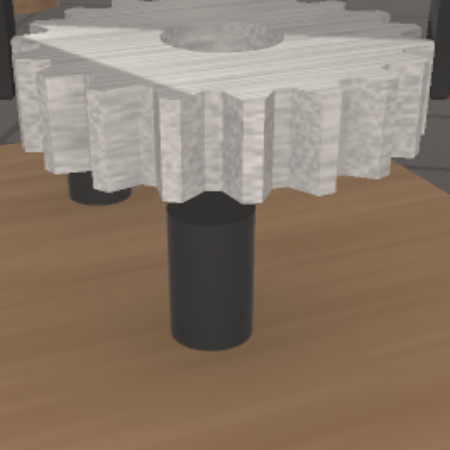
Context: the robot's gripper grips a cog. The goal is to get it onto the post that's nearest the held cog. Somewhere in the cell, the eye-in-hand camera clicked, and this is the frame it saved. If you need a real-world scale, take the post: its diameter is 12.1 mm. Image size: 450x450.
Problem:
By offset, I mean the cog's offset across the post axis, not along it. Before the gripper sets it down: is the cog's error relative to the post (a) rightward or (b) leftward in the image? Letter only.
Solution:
a
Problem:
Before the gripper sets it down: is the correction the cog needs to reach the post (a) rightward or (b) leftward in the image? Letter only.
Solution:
b
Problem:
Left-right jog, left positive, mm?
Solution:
1.5 mm
